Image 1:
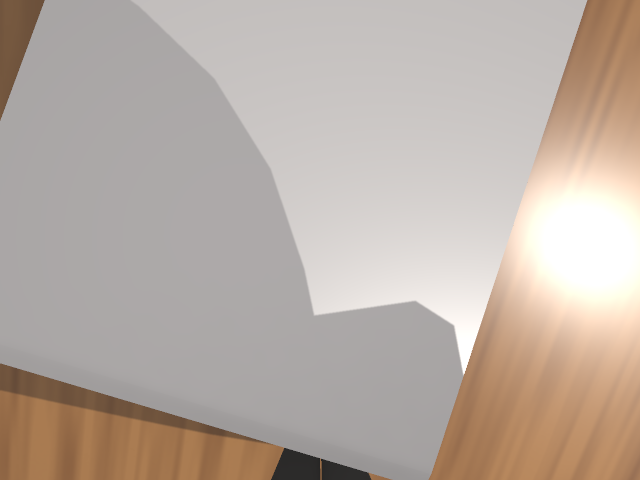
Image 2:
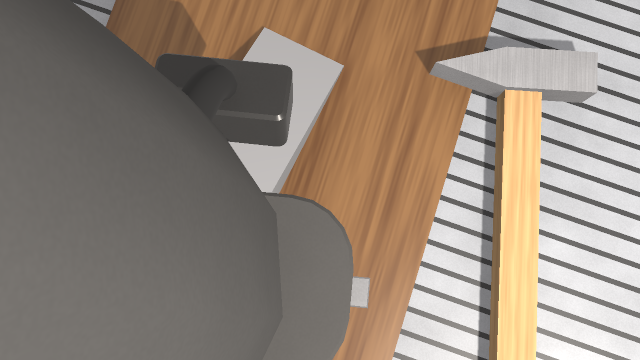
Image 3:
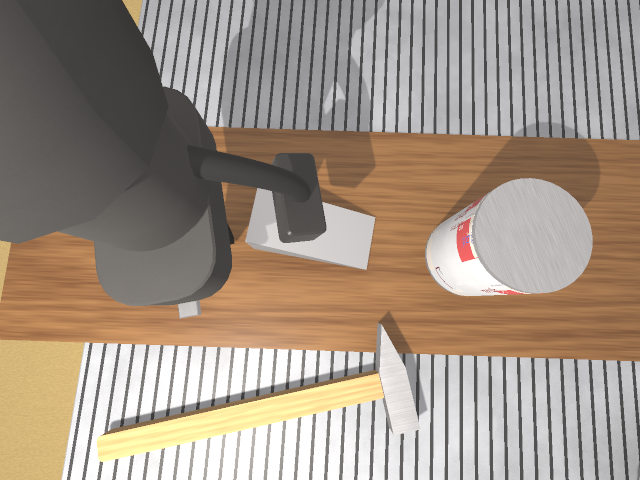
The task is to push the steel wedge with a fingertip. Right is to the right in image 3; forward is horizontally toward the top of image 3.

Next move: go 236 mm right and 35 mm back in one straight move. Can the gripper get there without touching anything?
No.
